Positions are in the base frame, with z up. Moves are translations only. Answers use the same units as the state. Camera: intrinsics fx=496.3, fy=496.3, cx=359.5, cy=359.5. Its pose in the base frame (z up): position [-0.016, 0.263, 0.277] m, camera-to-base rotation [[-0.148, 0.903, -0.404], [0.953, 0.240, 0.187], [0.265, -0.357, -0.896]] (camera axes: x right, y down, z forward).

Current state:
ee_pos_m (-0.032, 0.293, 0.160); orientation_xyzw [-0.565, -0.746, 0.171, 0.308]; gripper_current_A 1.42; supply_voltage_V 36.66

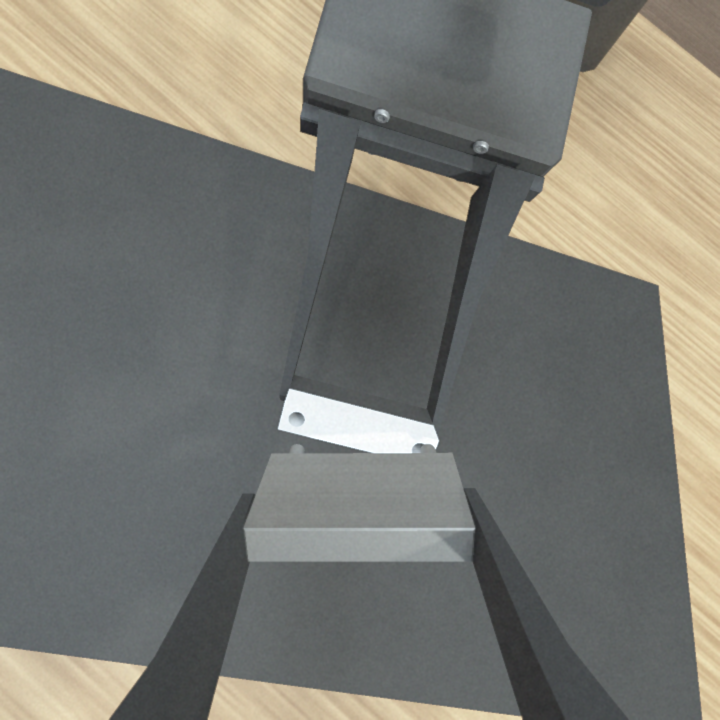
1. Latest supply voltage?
36.66 V

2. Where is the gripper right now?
(-0.032, 0.293, 0.160)

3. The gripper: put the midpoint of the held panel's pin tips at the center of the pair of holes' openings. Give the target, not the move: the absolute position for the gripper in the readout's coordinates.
(-0.036, 0.292, 0.159)
